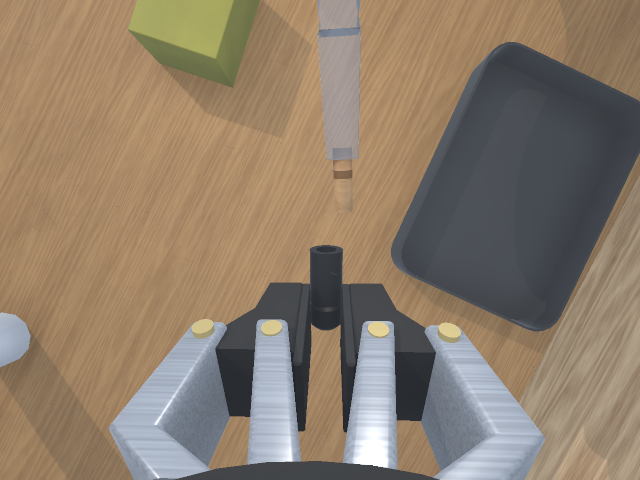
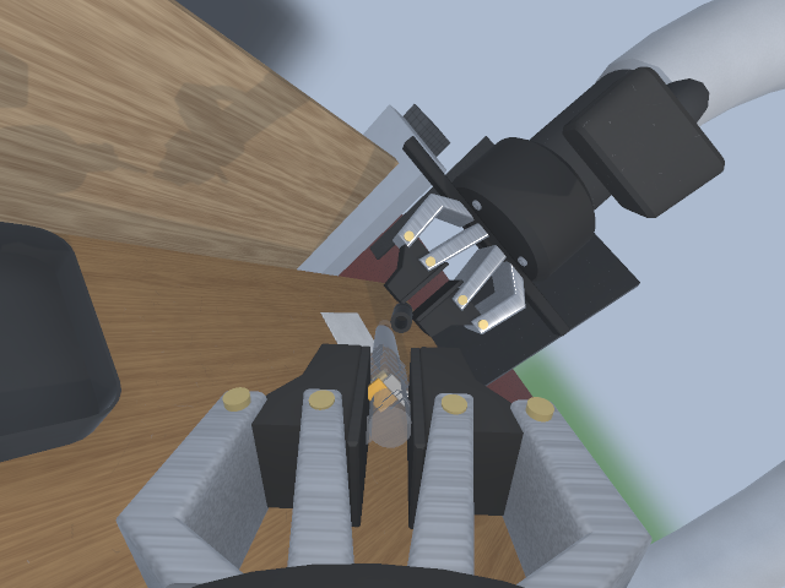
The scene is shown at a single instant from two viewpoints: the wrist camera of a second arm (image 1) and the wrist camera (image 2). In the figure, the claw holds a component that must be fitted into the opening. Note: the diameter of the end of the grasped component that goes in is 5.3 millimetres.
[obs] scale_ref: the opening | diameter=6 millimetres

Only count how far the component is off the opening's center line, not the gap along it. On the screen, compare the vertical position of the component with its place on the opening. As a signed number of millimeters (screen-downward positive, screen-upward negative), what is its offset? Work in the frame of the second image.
-1.2 mm
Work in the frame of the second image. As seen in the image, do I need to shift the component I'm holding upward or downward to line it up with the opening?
downward
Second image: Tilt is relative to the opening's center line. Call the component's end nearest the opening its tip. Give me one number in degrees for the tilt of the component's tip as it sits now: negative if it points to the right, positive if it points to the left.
+6°
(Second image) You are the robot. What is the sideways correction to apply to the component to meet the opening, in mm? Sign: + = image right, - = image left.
+6.3 mm
